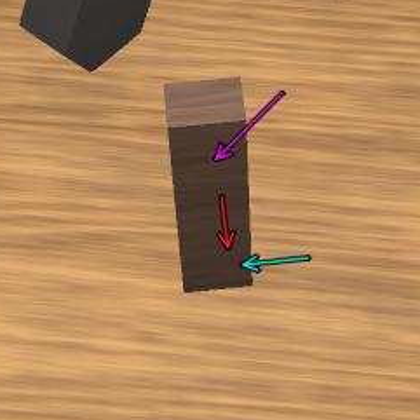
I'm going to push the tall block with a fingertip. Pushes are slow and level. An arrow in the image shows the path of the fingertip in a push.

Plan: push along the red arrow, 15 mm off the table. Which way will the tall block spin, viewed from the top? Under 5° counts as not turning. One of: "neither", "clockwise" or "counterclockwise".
clockwise

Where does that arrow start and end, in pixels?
From (221, 196) to (227, 247)
